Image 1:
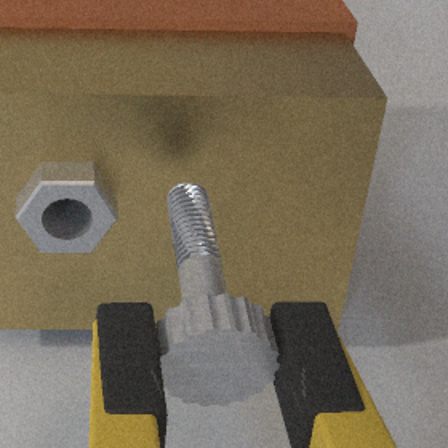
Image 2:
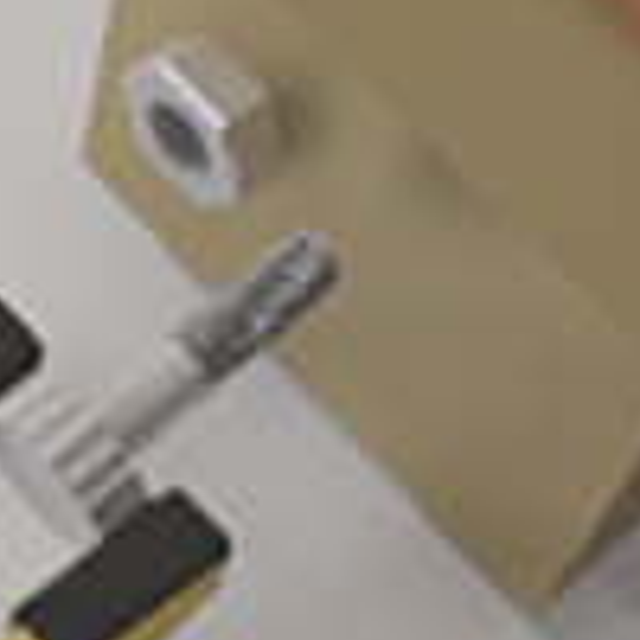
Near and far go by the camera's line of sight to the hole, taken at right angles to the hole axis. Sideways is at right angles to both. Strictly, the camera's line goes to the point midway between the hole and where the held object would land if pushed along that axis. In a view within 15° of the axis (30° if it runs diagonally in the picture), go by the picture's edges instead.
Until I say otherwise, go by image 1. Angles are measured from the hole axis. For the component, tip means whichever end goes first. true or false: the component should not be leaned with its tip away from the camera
false
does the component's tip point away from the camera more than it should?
no
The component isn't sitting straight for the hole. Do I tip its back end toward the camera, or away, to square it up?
Toward
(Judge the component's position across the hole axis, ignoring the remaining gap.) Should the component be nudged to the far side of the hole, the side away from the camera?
Yes
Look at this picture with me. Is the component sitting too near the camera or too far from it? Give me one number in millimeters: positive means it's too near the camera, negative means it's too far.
+3 mm
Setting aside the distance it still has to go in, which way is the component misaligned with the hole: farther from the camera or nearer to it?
Nearer
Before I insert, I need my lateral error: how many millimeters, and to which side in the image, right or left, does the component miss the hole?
18 mm, right
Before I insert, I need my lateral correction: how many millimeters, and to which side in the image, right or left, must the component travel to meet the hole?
18 mm, left
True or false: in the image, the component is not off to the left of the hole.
True
